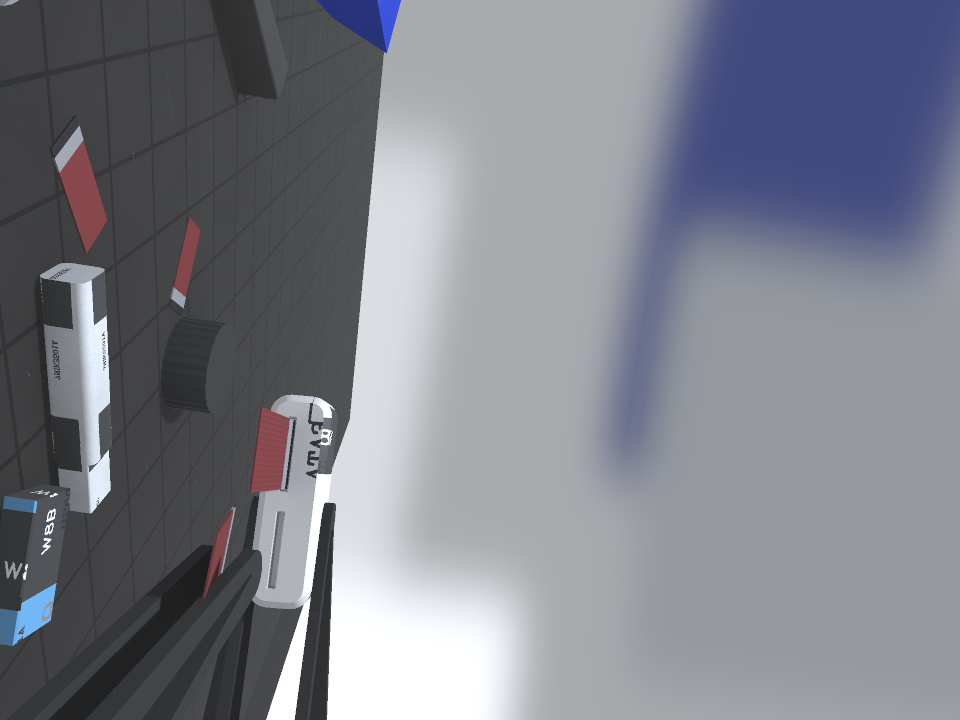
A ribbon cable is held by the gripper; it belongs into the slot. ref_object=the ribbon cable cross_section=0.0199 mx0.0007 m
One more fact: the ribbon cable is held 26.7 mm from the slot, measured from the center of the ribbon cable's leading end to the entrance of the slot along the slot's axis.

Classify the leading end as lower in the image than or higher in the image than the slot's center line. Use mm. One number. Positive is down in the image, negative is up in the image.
-3.8
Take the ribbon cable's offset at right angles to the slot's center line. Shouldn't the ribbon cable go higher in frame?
No
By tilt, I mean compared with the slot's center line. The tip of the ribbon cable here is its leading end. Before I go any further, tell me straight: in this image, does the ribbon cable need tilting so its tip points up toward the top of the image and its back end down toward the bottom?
No
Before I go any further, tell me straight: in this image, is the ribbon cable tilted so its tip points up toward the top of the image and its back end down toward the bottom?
Yes
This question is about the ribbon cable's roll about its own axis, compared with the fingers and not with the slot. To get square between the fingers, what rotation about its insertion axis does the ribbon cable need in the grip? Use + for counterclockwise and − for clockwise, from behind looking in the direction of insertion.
4°
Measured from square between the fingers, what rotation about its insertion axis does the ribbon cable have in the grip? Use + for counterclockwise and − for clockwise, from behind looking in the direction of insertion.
-4°
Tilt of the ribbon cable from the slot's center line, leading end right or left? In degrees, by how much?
9 degrees left
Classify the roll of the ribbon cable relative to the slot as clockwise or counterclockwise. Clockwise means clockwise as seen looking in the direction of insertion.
Clockwise
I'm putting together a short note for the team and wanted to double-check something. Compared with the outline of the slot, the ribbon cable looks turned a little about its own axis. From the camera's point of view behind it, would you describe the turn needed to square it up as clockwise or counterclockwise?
Counterclockwise
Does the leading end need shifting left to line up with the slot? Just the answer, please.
No
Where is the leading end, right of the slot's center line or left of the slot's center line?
Left
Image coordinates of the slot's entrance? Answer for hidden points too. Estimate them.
[275, 549]
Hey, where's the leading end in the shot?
[227, 544]
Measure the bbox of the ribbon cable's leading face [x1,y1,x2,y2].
[217, 505, 236, 584]
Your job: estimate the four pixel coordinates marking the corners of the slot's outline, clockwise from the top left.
[277, 511], [284, 512], [274, 588], [267, 588]
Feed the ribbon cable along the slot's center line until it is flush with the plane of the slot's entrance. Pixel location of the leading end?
[250, 536]
